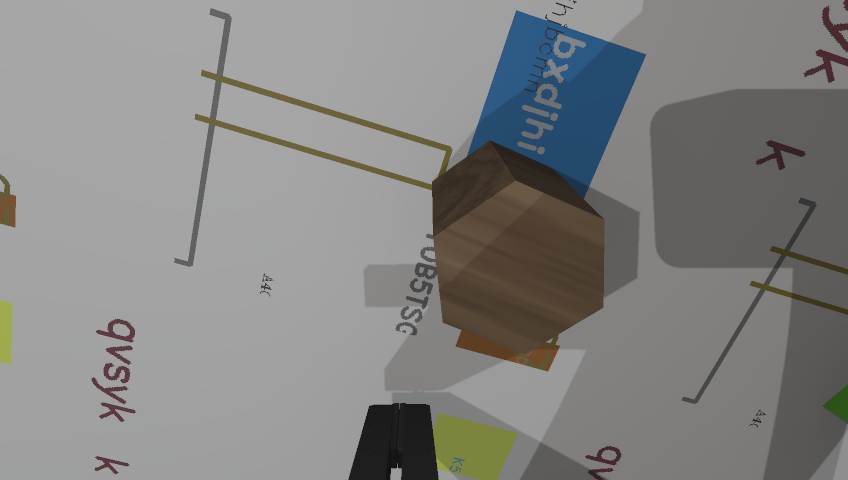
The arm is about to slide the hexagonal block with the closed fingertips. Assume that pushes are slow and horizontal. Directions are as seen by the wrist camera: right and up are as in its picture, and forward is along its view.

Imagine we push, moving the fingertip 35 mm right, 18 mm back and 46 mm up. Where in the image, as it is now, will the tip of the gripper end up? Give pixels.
(532, 255)

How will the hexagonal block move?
It slides, and turns counterclockwise by about 30° (seen from above).

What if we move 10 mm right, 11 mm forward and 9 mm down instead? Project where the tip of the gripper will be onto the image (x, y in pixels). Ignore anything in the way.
(434, 427)
